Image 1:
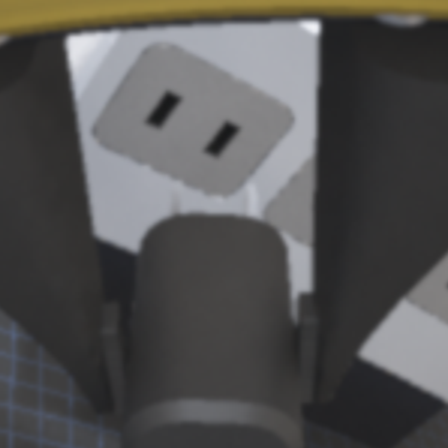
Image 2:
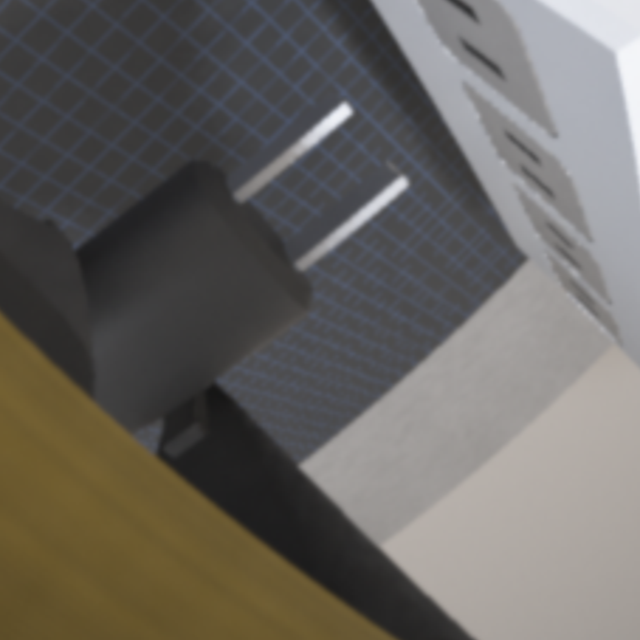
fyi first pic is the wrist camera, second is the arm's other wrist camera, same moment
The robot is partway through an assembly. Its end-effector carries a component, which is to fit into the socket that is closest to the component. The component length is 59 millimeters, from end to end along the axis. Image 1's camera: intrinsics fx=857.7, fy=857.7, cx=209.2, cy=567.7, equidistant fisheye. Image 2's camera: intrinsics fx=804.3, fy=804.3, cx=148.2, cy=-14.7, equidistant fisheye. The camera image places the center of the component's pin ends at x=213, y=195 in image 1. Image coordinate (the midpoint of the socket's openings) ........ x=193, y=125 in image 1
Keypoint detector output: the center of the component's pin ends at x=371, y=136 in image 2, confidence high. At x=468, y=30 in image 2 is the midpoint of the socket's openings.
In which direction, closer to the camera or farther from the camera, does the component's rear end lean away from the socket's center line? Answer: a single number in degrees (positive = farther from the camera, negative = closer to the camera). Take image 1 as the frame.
0

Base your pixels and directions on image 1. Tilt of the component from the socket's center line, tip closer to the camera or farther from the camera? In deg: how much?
0 deg

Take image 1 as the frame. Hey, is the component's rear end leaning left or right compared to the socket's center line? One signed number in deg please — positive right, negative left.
-3

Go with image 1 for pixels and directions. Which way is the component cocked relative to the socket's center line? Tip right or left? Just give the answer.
Right

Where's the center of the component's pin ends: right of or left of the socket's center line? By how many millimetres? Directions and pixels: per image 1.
Right, 2.8 mm

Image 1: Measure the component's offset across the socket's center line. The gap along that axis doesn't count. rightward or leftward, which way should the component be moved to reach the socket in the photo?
leftward

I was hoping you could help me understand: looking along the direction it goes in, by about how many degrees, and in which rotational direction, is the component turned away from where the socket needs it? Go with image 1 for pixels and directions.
30° counterclockwise

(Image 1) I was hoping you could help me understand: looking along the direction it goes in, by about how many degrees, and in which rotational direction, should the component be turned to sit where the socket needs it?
30° clockwise

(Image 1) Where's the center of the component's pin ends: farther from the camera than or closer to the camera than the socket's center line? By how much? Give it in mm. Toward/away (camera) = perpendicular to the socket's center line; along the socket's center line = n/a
Farther, 4.7 mm

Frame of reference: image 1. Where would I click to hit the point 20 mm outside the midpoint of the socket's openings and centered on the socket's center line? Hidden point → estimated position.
x=195, y=184

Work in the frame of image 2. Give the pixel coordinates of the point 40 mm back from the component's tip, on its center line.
x=126, y=327

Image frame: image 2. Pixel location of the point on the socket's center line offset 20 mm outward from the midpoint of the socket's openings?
x=349, y=144

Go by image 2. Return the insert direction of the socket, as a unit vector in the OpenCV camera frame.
[0.74, -0.67, -0.02]

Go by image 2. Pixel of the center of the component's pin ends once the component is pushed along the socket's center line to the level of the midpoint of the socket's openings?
x=468, y=43

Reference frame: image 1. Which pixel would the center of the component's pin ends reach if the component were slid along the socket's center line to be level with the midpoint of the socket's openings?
x=209, y=144

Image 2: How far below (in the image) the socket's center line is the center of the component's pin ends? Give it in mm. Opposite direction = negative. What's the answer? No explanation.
1.1
